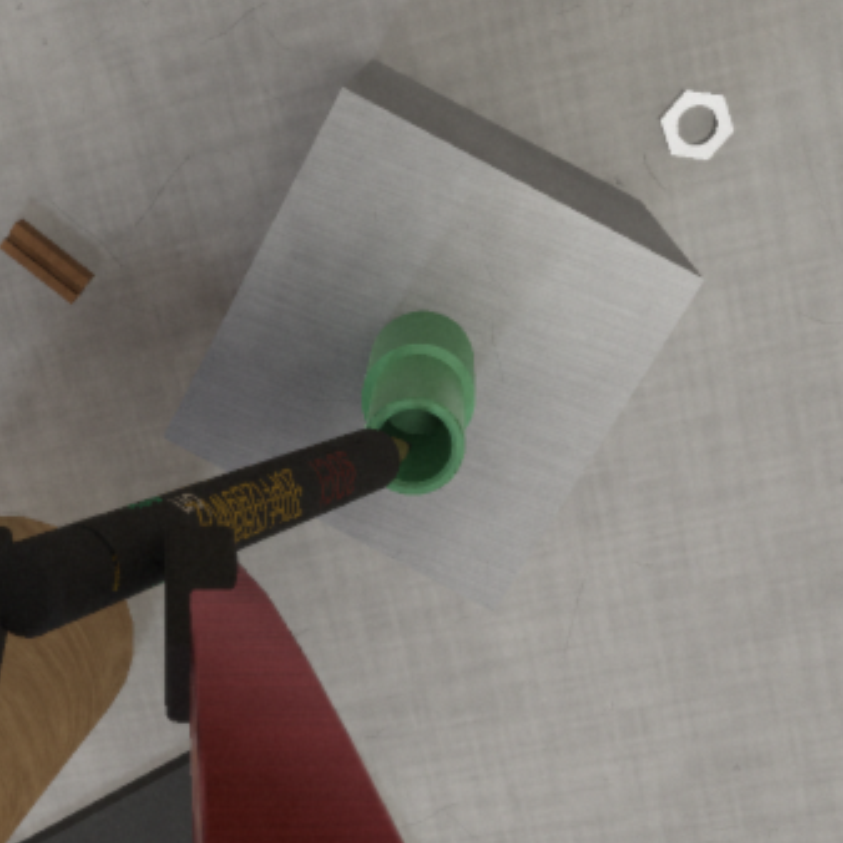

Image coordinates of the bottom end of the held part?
[409, 445]

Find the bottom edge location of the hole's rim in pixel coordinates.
[411, 483]

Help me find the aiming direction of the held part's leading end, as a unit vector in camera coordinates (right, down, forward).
[0.45, -0.20, 0.87]

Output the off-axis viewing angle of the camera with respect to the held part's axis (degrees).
19.3 degrees

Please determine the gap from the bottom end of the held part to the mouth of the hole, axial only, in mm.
2 mm

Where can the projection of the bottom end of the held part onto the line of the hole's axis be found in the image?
[413, 450]

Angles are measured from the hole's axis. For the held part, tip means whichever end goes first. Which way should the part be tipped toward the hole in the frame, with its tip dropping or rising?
rising

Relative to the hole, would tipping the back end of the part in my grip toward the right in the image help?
Yes

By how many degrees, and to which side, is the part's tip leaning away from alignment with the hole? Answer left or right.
17.0 degrees, right

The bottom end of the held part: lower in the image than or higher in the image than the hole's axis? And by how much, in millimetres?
Higher, 1 mm

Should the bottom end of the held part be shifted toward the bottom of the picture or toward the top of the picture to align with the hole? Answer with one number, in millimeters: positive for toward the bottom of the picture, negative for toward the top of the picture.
1
